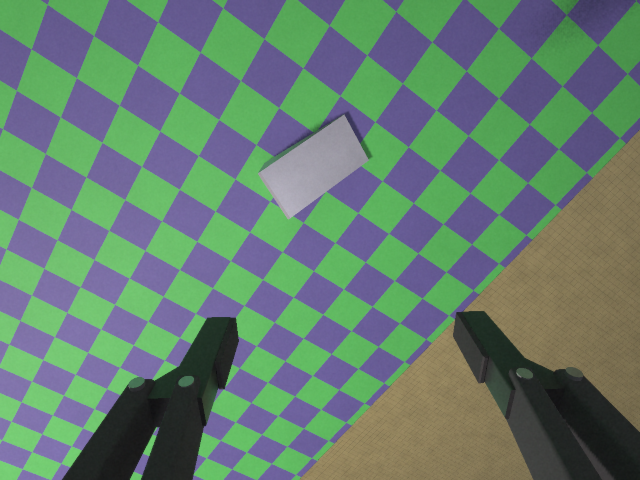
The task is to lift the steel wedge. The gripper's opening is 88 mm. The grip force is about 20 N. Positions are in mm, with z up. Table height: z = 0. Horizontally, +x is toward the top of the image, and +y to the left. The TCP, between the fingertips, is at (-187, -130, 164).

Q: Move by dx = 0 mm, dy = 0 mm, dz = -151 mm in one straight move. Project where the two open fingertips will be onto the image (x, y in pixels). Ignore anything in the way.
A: (274, 212) and (388, 209)

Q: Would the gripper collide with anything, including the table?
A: No

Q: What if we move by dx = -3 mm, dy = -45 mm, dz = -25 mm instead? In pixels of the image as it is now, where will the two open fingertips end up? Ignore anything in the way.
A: (344, 301) and (531, 297)

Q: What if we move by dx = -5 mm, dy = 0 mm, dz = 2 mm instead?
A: (237, 341) and (453, 336)

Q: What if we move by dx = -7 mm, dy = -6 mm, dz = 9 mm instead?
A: (251, 357) and (475, 352)
